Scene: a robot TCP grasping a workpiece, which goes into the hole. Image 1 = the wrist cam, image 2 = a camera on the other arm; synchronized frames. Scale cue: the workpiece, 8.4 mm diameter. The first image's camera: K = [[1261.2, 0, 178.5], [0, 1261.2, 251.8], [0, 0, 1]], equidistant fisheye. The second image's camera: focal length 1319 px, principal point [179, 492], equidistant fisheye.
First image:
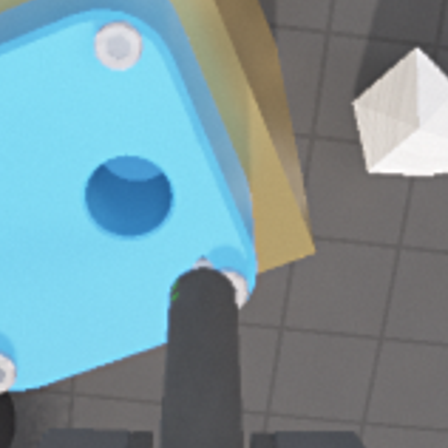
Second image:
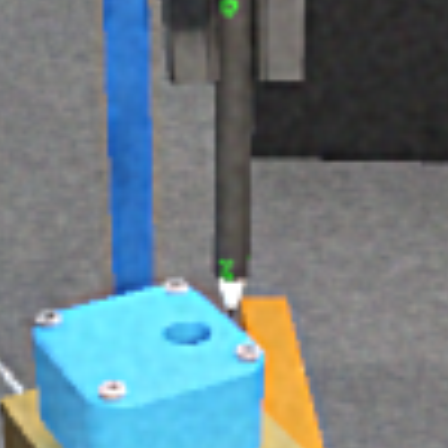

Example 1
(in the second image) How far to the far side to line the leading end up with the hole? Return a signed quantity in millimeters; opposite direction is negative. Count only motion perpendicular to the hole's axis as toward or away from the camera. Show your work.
The second image: leading end at [231, 315], hole at [187, 331]
The first image: leading end at [203, 258], hole at [128, 197]
Let g be the gap along the axis, d the offset away from the second image's camera, and s the offset to the right in the second image
s ≈ 10.6 mm
In the second image it looks 3.7 mm out along the axis: 0.87 g + 0.5 d - 0.01 s = 3.7
In the first image it looks 6.3 mm out along the axis: 0.38 g - 0.92 d - 0.04 s = 6.3
Solving: g = 6.9 mm, d = -4.4 mm
Answer: 4.4
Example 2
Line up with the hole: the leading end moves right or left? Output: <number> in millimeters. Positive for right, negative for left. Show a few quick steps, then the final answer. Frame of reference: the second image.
Leading end at [231, 315], hole at [187, 331]
Gap along the axis ≈ 7.0 mm
Pushed straight in, it lands at [230, 340]
Its miss has a component of 43.8 px right
Scale that way ≈ 4.12 px/mm
Offset = 43.8 / 4.12 = 10.6 mm
Answer: -10.6
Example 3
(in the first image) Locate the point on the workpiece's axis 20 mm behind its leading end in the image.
[202, 331]
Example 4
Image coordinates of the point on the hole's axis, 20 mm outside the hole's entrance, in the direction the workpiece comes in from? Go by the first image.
[118, 260]
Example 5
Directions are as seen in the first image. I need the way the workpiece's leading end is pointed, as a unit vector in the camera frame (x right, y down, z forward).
[0.02, -0.41, 0.91]
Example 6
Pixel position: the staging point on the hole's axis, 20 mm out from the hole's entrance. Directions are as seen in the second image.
[186, 258]
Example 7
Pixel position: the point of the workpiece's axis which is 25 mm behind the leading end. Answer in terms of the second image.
[232, 221]
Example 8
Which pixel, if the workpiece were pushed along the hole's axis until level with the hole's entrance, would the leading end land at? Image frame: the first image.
[203, 237]
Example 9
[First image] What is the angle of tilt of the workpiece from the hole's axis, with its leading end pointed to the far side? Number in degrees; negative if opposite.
0
